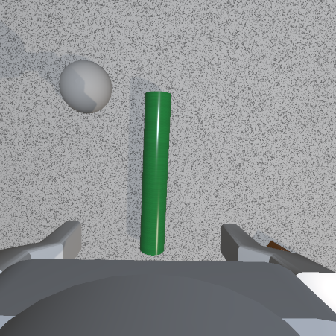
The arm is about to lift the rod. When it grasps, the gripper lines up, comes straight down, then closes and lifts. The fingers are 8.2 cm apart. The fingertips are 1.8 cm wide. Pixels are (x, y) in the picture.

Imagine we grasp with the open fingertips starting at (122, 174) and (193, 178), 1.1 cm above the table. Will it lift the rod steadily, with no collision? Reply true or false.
true
